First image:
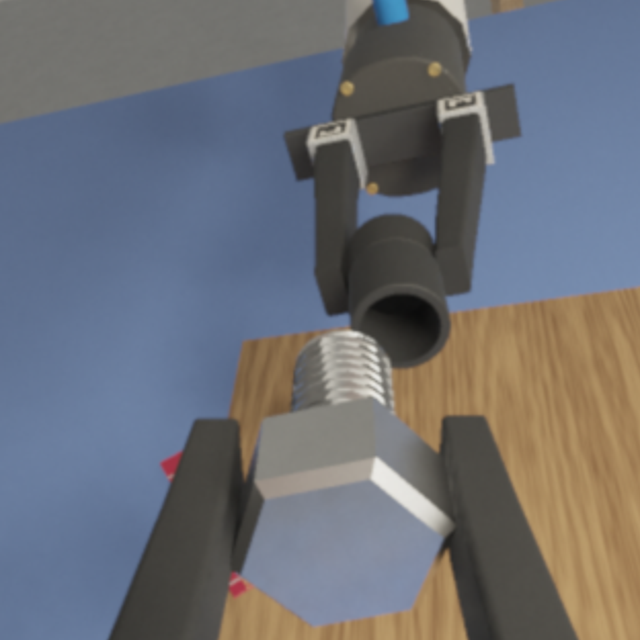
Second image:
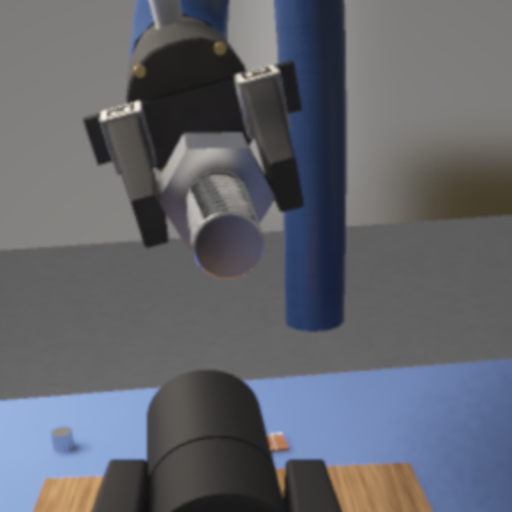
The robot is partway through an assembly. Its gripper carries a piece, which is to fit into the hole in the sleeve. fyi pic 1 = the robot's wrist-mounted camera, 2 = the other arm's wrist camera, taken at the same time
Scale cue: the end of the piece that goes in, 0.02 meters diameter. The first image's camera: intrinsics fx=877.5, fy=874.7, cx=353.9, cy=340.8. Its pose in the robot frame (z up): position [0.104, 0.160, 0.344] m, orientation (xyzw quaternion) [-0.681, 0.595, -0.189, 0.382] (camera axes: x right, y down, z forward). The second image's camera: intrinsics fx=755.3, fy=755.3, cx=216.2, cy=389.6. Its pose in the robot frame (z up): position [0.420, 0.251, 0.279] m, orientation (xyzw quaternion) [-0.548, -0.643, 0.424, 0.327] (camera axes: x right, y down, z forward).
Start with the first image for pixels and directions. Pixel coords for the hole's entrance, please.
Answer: x=400, y=328
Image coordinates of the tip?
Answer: x=342, y=370
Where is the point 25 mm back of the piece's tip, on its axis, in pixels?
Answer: x=341, y=445
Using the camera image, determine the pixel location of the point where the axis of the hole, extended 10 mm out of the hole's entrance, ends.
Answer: x=403, y=350
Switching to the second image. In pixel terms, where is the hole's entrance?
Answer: x=203, y=418
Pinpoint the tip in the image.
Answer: x=228, y=247
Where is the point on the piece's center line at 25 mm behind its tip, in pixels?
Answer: x=220, y=212
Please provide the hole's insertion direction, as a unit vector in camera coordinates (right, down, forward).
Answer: [0.09, 0.53, -0.84]
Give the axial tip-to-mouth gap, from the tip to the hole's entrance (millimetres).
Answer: 46.6
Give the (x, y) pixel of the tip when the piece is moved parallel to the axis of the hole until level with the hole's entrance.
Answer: x=250, y=328
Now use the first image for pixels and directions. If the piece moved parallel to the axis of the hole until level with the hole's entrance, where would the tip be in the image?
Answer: x=340, y=262
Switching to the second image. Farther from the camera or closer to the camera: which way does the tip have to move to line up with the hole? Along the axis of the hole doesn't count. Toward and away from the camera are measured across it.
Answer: farther
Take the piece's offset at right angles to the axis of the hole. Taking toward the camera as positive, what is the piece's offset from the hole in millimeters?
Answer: 20.5 mm
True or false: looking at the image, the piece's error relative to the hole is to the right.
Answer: True
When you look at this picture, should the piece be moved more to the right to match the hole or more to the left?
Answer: left
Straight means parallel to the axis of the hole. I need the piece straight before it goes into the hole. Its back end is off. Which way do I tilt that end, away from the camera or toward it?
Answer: Away from the camera.
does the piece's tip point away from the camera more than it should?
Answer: yes
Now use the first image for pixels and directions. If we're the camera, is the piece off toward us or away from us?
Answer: toward us
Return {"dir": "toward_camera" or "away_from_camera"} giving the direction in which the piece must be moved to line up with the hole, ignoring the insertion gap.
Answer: {"dir": "away_from_camera"}
